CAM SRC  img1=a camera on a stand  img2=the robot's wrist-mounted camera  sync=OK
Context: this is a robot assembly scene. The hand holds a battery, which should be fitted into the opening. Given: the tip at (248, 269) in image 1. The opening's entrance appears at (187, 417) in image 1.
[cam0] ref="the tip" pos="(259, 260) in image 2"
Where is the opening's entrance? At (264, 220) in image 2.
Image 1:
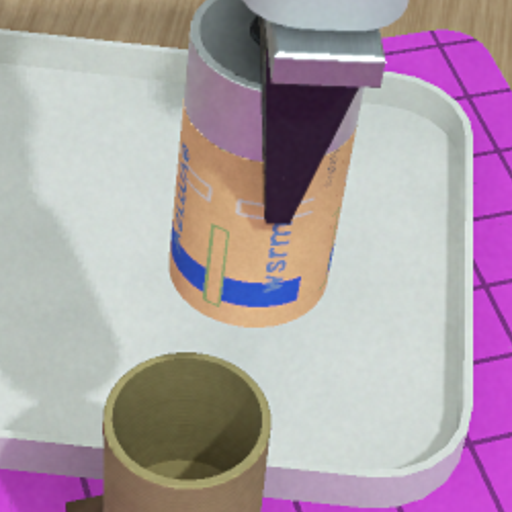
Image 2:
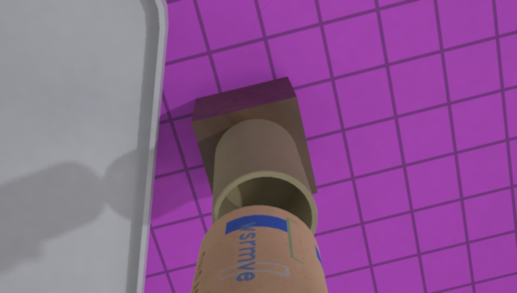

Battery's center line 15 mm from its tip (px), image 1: (255, 217)
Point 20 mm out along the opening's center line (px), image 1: (190, 362)
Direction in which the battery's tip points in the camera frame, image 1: [-0.11, 0.71, 0.70]
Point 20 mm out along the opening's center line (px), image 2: (268, 249)
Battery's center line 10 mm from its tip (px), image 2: (259, 280)
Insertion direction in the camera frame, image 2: [-0.05, -0.34, 0.94]
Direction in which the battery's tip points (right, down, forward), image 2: [0.00, -0.30, 0.95]
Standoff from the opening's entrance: 45.0 mm
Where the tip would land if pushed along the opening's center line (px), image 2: (252, 191)
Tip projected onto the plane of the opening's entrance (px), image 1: (236, 400)
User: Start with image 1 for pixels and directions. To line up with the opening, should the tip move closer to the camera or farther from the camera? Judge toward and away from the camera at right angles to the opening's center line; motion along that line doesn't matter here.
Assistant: Closer
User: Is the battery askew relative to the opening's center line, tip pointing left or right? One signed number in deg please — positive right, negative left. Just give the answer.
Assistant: -2
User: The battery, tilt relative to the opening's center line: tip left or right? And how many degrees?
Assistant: 2° left
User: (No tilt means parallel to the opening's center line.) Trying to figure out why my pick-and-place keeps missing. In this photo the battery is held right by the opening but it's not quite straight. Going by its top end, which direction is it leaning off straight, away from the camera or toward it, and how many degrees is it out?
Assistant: Away from the camera, 3°
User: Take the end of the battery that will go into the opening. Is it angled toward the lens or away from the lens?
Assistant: Toward the lens
